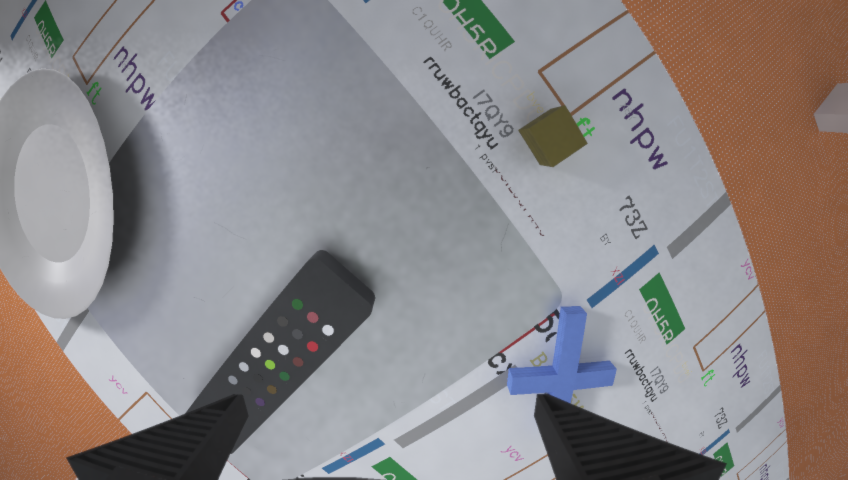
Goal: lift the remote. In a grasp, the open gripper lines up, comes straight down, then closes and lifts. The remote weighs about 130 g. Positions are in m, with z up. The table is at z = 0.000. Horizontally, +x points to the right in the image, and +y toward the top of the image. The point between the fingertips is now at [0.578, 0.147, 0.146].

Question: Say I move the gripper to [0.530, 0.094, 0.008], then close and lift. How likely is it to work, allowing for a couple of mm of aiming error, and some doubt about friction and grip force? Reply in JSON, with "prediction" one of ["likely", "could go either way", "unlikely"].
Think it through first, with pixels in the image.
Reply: Open fingertips: [271, 342] and [393, 344]
Their height above the table: 0.008 m
Way in: a finger hits the remote at [264, 345].
Answer: {"prediction": "unlikely"}
